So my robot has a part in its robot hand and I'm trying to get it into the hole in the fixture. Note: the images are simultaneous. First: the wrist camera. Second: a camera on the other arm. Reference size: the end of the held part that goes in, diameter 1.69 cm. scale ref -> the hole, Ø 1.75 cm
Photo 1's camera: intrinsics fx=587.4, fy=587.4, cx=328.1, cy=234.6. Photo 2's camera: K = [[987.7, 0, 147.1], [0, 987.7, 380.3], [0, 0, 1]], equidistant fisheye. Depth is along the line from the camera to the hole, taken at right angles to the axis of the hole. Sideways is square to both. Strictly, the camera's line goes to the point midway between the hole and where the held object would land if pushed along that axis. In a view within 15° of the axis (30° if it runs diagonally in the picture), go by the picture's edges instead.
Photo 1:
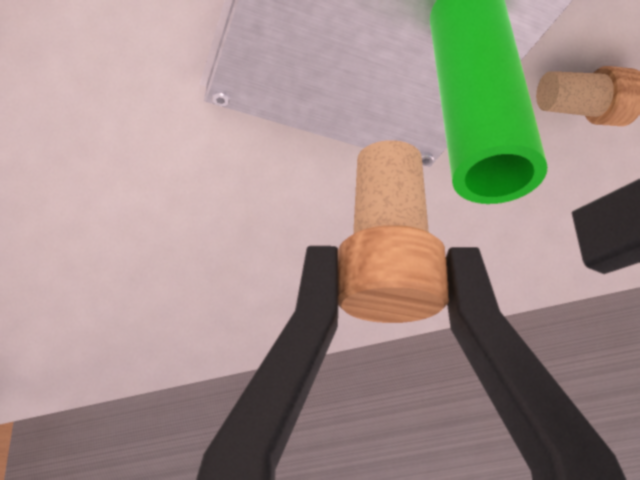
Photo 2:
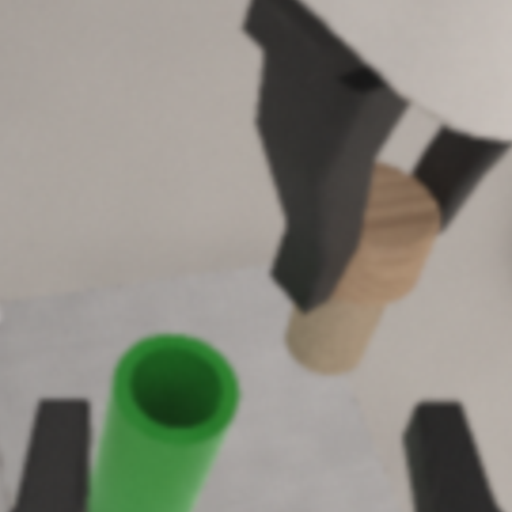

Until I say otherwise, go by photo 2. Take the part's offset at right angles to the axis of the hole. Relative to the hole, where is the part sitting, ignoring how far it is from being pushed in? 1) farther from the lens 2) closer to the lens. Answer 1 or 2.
1
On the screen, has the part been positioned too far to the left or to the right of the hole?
It has been positioned too far to the right.
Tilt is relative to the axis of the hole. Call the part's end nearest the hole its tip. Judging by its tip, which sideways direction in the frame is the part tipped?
Right
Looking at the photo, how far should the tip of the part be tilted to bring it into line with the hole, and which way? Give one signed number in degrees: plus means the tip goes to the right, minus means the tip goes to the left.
-5°
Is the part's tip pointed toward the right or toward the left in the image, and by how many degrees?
Toward the right, 5°
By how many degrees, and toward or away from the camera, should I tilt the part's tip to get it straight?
4 degrees, away from the camera.
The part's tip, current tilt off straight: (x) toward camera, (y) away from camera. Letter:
x
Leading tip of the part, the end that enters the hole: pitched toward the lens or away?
Toward the lens
